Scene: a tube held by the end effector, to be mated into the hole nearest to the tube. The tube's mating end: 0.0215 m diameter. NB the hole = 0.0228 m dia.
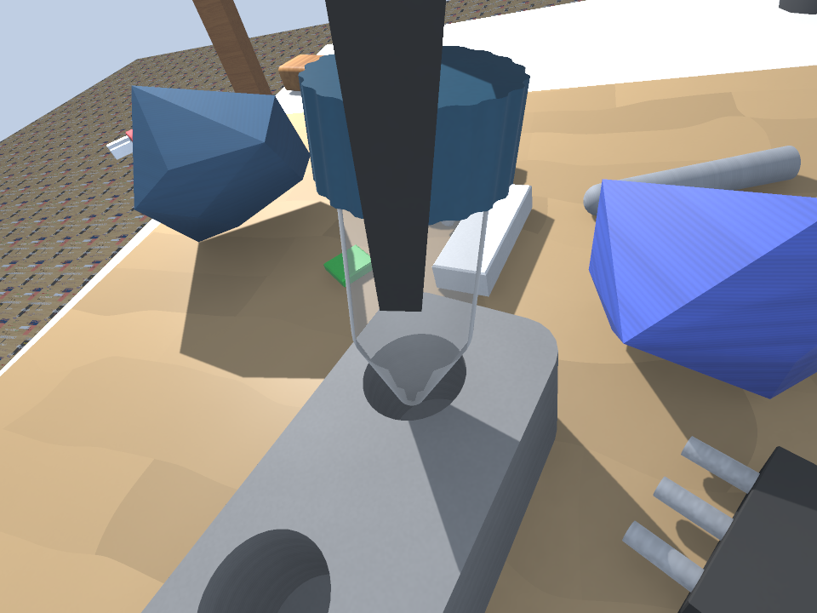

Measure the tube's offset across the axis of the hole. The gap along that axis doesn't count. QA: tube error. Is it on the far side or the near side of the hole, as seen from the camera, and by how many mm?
Near side, 6 mm

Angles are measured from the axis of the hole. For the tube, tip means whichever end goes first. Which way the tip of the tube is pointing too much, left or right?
It points too much to the left.

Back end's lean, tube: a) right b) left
a

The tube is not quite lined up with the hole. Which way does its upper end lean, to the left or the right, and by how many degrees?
To the right, 13°

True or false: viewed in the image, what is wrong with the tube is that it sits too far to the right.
False

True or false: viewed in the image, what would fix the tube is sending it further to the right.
True

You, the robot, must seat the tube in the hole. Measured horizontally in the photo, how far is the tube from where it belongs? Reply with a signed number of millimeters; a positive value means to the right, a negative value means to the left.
-2 mm
